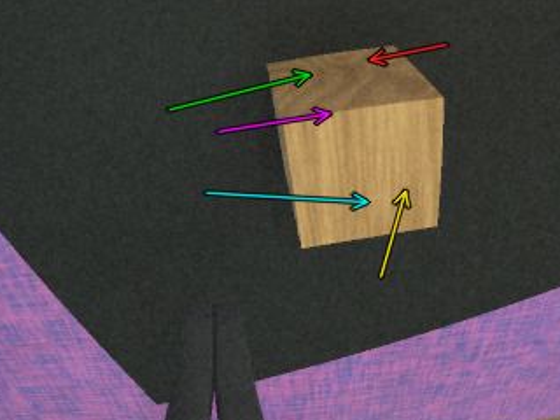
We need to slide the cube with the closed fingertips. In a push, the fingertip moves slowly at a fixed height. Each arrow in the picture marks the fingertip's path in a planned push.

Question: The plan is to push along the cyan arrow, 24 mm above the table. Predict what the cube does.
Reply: It slides, and turns counterclockwise by about 45° (seen from above).
